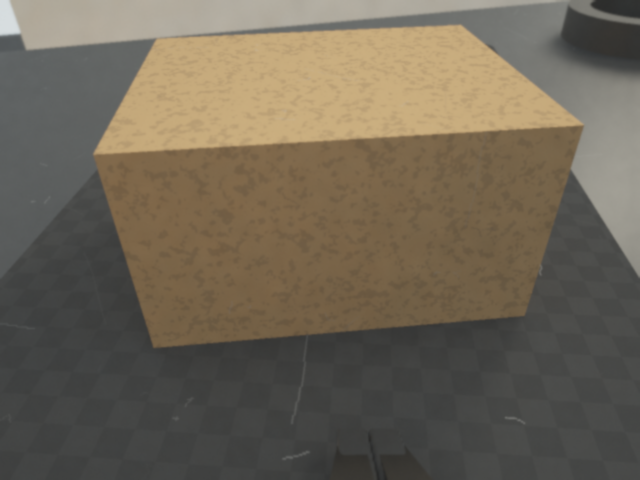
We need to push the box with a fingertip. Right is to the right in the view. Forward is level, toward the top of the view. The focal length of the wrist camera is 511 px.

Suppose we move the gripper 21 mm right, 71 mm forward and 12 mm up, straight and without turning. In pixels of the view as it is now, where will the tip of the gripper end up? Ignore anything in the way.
[414, 234]

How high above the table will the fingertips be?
17 mm

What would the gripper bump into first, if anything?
The box
